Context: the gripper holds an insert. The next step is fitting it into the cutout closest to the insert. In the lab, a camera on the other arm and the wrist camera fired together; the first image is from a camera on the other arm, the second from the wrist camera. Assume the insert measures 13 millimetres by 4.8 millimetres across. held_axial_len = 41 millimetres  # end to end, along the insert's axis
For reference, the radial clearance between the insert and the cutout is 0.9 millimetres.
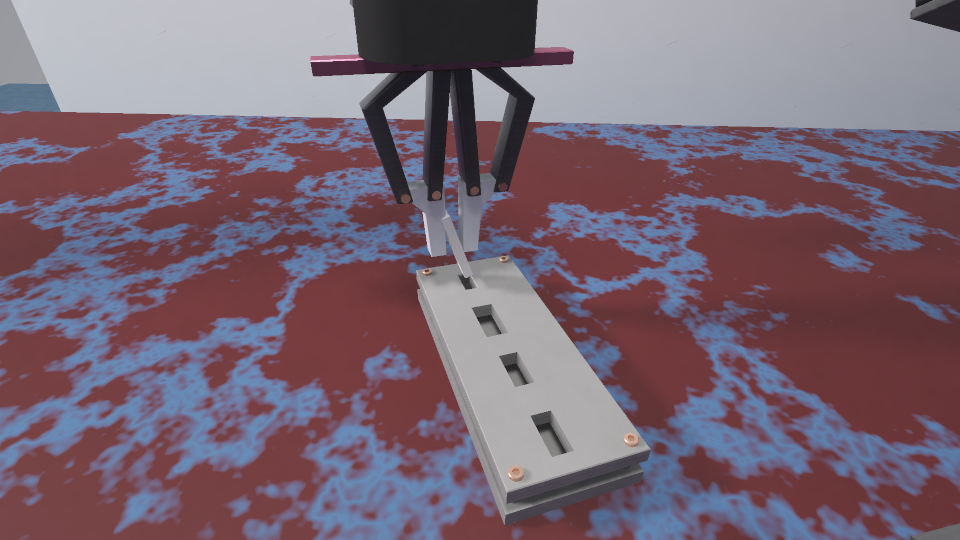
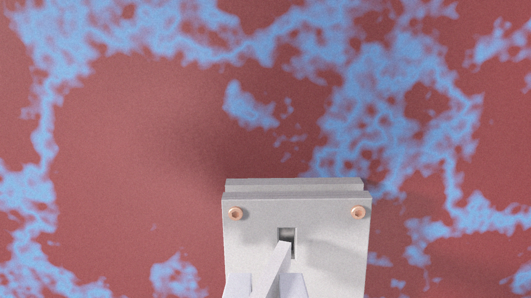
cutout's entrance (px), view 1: [467, 281]
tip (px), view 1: [466, 271]
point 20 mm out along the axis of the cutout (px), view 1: [467, 250]
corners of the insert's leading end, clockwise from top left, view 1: [460, 267], [466, 265], [471, 275], [466, 278]
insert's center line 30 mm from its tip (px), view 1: [448, 228]
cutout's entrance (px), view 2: [287, 244]
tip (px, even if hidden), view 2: [285, 254]
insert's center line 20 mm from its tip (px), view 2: [270, 287]
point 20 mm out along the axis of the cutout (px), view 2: [290, 276]
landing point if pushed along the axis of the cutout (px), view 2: [284, 244]
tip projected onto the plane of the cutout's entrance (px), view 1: [466, 281]
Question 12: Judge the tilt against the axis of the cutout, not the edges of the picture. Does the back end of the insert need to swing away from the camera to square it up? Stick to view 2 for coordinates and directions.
Yes
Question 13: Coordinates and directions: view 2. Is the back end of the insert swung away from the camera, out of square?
No
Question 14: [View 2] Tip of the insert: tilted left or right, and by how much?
Right by 18°
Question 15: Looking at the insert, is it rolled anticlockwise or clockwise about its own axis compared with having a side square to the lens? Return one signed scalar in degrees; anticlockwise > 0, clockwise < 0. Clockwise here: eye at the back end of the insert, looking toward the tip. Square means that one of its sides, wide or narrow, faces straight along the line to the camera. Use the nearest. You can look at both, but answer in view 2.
+20
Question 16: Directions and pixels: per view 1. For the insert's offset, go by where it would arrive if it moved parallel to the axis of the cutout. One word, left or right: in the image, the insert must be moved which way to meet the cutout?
right
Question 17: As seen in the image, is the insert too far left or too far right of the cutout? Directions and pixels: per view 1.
Too far left
